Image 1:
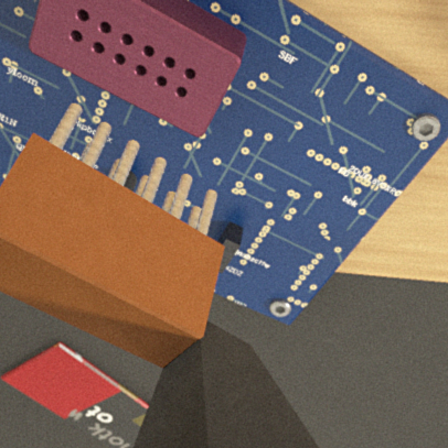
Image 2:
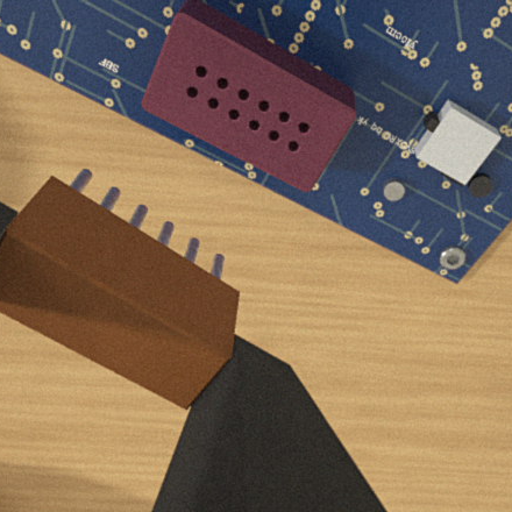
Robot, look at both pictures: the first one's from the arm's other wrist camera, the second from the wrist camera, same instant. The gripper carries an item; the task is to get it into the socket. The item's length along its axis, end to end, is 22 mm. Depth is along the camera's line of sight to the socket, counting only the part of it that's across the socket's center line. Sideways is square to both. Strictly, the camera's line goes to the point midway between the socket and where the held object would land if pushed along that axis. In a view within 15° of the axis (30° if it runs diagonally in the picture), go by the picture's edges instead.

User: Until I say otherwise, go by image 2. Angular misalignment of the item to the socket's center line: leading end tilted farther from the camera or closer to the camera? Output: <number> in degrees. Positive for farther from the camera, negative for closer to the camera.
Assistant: 7
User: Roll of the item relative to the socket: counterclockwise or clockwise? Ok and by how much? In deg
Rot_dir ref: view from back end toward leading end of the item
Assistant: clockwise, 9°
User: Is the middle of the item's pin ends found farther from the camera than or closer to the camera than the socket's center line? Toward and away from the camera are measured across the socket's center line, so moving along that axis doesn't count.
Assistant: farther
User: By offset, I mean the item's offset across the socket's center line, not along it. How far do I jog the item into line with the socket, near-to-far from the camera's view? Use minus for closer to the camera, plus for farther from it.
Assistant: -4.9 mm
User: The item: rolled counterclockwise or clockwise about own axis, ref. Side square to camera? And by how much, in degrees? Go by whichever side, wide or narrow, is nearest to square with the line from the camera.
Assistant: clockwise, 9°
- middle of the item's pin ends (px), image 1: [140, 163]
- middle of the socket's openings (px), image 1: [133, 55]
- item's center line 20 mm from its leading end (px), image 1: [87, 293]
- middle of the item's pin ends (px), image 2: [147, 229]
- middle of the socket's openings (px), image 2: [248, 110]
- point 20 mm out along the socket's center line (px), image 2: [233, 167]
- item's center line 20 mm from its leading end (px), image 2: [108, 320]
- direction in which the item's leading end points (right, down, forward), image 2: [-0.04, -0.55, 0.83]
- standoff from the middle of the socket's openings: 33.3 mm
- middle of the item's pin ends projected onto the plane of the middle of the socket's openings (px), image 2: [194, 120]
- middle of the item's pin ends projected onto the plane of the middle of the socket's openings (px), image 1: [188, 47]
